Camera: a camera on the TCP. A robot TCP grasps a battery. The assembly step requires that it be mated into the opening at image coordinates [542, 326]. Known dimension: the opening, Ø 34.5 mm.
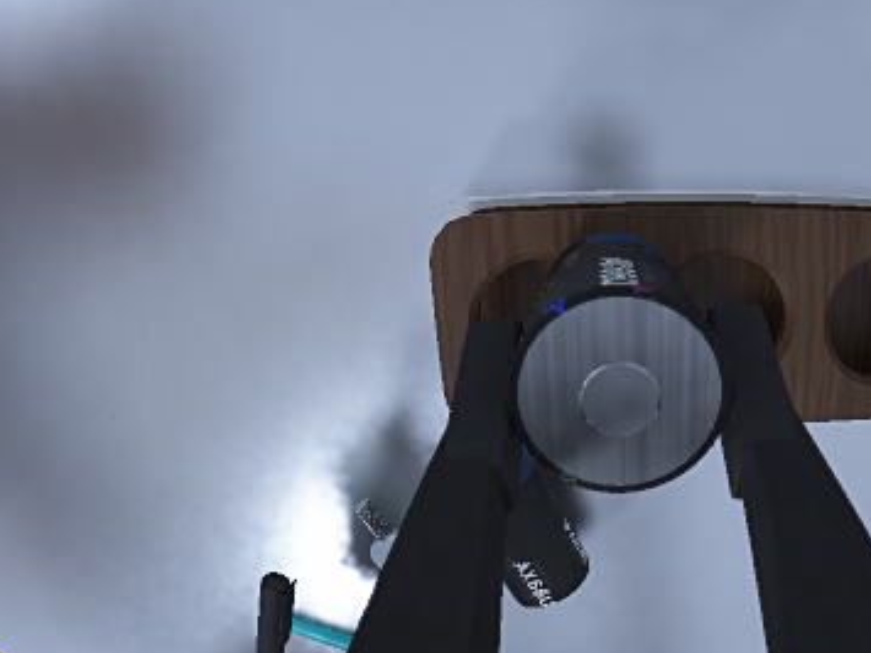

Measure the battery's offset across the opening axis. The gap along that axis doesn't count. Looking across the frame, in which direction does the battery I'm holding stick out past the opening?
To the right.
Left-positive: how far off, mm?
-17.6 mm
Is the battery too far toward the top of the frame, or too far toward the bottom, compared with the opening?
Too far toward the top
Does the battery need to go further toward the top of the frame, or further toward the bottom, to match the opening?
Further toward the bottom
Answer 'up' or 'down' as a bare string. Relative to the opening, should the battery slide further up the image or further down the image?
down
